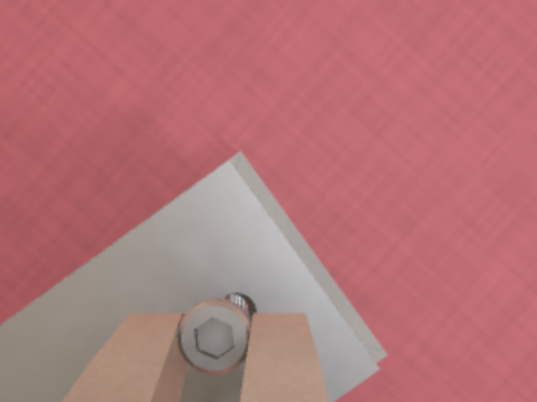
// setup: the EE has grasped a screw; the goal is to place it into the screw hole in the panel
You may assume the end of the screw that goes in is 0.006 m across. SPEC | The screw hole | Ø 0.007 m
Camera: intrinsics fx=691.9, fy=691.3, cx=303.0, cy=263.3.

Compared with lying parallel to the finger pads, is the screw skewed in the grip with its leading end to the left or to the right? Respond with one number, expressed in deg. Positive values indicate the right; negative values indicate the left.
-2

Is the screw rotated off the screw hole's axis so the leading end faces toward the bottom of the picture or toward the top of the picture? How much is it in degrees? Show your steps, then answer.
Leading end at (231, 312)
20 mm back along its center line: (221, 328)
If it were straight, that would be at (218, 328)
The difference has a component of 0.0 px toward the bottom of the picture
At about 7.23 px/mm, that's 0.0 / 7.23 = 0.0 mm
Its tail end leans asin(0.0 / 20) = 0° that way
Answer: 0°

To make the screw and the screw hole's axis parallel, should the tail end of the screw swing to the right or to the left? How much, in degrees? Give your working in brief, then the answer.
Leading end at (231, 312)
20 mm back along its center line: (221, 328)
If it were straight, that would be at (218, 328)
The difference has a component of 2.3 px to the right
At about 7.28 px/mm, that's 2.3 / 7.28 = 0.3 mm
Its tail end leans asin(0.3 / 20) = 1° that way, so its leading end points to the left
Answer: Left, 1°

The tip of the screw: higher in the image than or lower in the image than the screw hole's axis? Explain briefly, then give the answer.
Leading end at (231, 312), screw hole at (236, 313)
Gap along the axis ≈ 4.7 mm
Pushed straight in, it lands at (234, 309)
Its miss has a component of 3.9 px toward the top of the picture
Scale that way ≈ 5.74 px/mm
Offset = 3.9 / 5.74 = 0.7 mm
Answer: Higher
